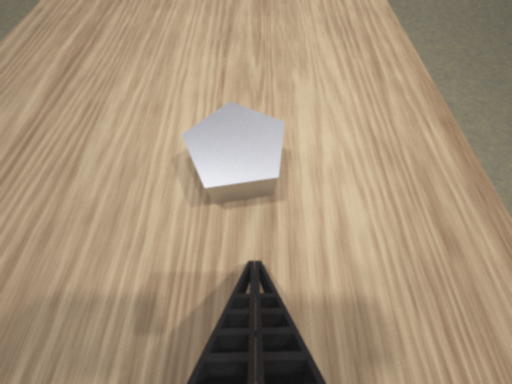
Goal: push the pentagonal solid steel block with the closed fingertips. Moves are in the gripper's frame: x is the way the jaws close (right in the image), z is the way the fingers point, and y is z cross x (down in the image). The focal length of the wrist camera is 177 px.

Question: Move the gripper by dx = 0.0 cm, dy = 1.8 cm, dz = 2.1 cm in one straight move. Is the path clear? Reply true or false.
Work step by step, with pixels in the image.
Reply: Path of the gripper's tip: (254, 268) to (254, 268)
Height above the table: 0.7 cm to -2.1 cm
After 0.4 cm, a finger hits the table at (254, 275).
Answer: false

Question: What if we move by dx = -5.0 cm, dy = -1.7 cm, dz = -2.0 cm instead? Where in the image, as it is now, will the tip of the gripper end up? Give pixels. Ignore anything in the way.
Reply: (151, 270)
